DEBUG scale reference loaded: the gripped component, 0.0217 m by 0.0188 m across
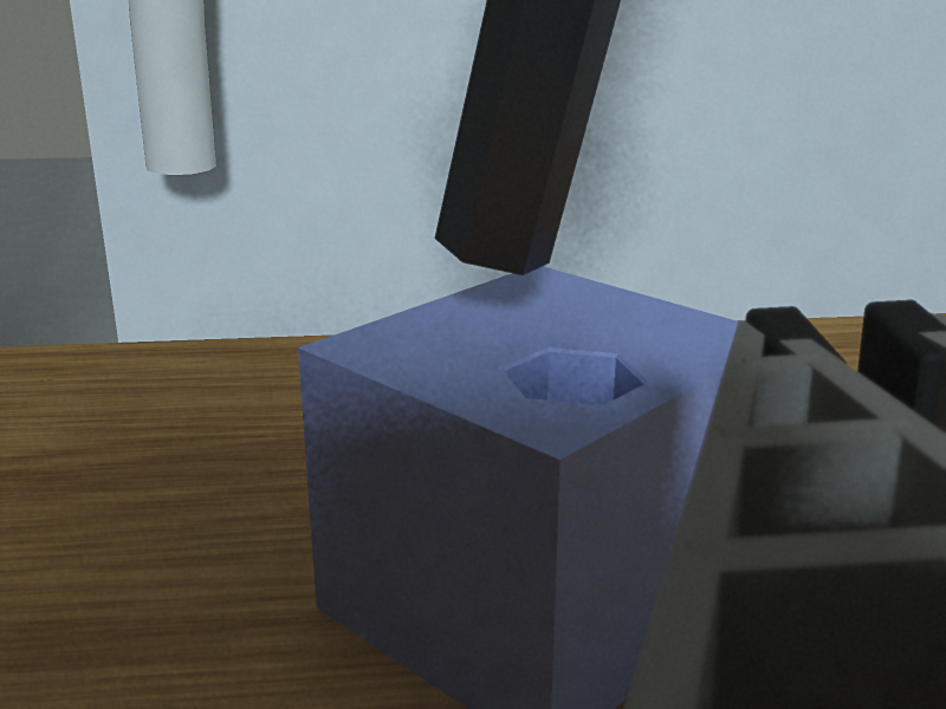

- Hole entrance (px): [573, 374]
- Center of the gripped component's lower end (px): [492, 250]
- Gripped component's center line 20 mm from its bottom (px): [517, 146]
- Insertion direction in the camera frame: [0.00, 0.92, 0.39]
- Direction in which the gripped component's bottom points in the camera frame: [-0.22, 0.88, 0.42]
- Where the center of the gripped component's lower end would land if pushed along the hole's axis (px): [491, 344]
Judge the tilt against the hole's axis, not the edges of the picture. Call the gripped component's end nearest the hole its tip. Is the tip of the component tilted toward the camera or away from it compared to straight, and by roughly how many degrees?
Away from the camera, 1.9°
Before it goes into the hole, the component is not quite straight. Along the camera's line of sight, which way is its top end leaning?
Toward the camera
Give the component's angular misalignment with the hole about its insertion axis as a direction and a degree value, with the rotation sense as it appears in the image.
anticlockwise 13.5 deg
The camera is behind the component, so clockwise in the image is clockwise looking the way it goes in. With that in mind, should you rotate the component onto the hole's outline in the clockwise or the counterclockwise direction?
Rotate it in the clockwise direction.
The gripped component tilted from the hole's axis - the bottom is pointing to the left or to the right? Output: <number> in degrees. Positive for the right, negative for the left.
-12.8
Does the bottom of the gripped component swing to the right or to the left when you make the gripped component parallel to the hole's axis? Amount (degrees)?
12.8° right
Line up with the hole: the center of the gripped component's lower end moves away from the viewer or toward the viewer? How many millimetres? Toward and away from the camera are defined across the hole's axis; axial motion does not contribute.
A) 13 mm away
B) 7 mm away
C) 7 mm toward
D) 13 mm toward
D
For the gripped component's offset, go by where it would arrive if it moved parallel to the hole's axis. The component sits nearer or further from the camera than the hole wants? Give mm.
Further, 13 mm.
